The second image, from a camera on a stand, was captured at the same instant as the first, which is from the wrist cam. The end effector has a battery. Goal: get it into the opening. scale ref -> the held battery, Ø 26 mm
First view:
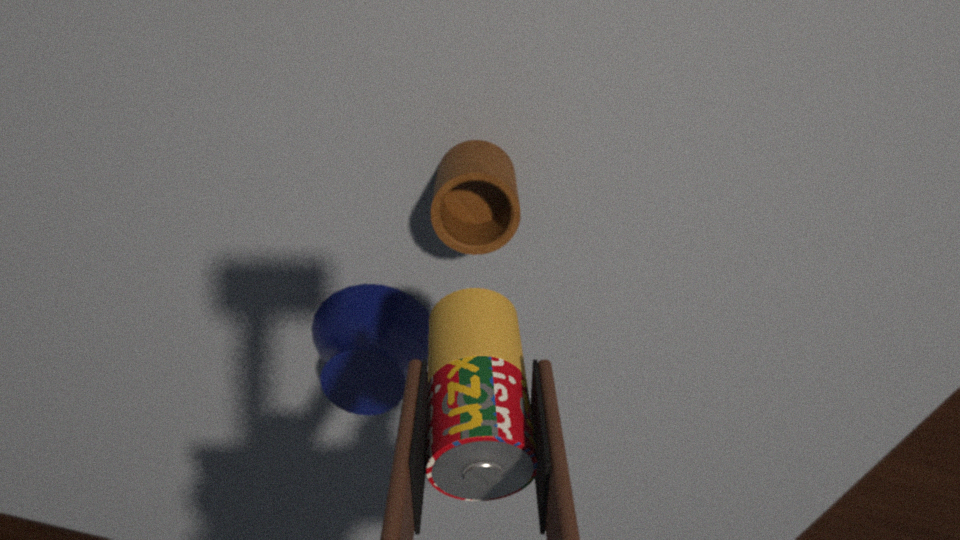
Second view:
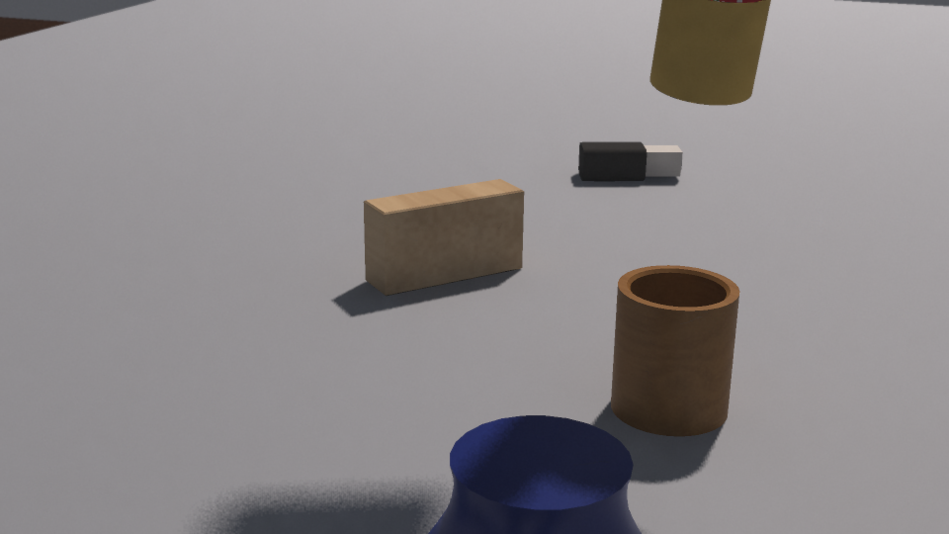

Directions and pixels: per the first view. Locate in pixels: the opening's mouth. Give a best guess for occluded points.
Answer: x=475, y=215

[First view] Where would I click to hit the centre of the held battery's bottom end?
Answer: x=473, y=320

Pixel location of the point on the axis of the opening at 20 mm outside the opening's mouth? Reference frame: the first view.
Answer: x=475, y=240

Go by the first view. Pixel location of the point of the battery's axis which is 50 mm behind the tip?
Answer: x=482, y=471

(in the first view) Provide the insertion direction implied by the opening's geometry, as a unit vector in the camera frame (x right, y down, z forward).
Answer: [0.00, -0.50, 0.86]

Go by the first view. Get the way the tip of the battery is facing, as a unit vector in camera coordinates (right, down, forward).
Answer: [-0.05, -0.63, 0.78]

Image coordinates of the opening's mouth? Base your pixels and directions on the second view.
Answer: x=678, y=286

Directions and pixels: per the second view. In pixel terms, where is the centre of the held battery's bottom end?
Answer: x=700, y=87

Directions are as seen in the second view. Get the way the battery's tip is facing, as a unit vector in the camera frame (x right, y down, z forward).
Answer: [-0.08, 0.87, 0.49]

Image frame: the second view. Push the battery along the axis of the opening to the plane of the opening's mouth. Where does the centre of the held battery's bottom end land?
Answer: x=683, y=296

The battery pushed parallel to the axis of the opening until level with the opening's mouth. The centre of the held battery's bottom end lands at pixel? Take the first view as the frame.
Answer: x=474, y=232

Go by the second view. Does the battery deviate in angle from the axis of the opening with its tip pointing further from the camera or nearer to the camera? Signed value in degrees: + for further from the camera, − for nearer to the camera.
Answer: 7.5

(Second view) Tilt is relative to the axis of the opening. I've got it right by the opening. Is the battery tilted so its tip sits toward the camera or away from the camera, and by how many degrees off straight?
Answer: Tip away from the camera, 7.5°

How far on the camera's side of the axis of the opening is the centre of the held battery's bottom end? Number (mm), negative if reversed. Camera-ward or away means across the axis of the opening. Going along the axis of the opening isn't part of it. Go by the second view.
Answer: 6.9

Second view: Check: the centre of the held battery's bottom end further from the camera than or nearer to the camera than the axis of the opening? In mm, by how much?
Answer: Nearer, 6.9 mm

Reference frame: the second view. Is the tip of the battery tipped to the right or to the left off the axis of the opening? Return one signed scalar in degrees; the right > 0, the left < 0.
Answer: -5.3

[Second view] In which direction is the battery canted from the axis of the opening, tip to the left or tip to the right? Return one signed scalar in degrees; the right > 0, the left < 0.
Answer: -5.3
